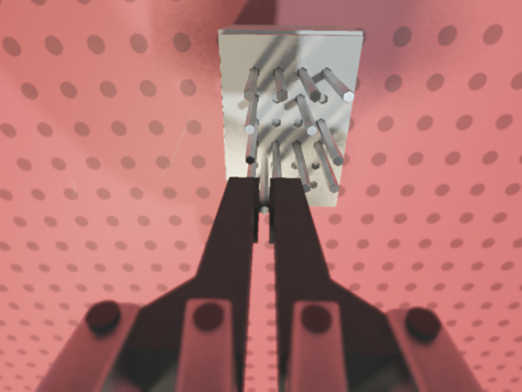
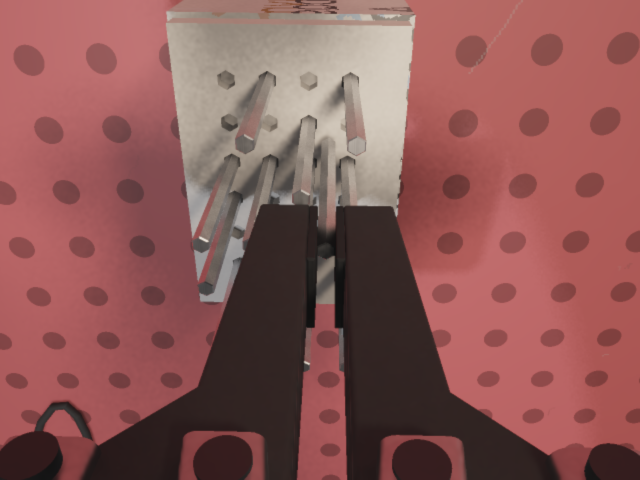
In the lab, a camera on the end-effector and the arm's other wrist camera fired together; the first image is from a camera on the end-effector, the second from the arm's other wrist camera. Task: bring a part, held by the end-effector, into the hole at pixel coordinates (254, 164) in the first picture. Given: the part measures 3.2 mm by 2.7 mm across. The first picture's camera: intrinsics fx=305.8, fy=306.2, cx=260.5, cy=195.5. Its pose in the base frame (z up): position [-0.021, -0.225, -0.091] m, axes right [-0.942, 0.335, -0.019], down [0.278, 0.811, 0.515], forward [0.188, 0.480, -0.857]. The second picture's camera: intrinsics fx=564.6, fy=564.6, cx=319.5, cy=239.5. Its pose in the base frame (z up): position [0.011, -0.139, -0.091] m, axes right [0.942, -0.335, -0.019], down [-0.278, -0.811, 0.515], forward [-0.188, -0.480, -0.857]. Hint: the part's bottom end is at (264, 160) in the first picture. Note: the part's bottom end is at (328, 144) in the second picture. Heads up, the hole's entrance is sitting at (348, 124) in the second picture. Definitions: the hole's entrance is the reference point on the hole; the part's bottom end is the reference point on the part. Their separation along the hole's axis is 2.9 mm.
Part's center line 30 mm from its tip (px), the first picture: (264, 197)
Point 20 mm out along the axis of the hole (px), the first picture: (252, 189)
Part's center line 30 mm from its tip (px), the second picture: (326, 223)
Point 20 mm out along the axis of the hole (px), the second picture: (351, 163)
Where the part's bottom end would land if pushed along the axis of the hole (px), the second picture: (328, 139)
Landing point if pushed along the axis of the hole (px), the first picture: (264, 157)
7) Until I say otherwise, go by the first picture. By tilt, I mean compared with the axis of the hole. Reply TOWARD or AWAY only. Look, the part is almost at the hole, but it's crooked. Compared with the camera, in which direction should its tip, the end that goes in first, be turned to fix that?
TOWARD
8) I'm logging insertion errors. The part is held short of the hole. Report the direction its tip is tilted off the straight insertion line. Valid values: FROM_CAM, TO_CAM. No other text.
FROM_CAM
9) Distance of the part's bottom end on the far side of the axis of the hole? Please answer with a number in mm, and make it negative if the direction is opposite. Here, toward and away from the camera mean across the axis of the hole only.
-3.5
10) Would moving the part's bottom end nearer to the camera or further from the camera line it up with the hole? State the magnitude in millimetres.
Further, 3.5 mm
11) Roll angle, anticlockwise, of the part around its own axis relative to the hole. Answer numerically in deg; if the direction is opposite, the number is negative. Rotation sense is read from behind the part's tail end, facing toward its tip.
0
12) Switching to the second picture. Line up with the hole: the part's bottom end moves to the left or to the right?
Right
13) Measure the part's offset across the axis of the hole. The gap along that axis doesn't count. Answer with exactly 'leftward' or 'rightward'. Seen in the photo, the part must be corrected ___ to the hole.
rightward
